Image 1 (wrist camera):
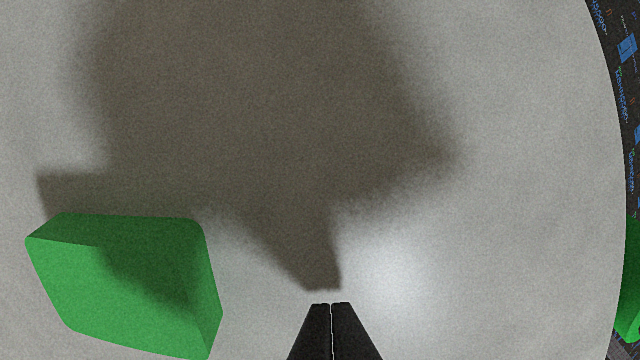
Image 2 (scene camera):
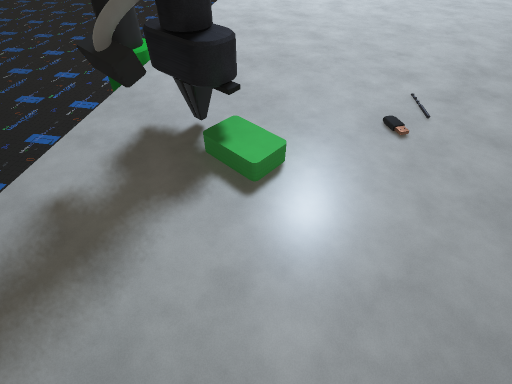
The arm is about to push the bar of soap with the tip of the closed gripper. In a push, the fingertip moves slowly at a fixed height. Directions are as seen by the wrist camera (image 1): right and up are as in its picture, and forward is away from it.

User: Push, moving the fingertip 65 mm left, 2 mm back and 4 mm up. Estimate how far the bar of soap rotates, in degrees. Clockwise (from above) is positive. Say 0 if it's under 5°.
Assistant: 0

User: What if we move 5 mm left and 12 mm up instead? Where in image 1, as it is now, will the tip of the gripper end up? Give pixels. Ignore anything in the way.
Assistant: (318, 281)
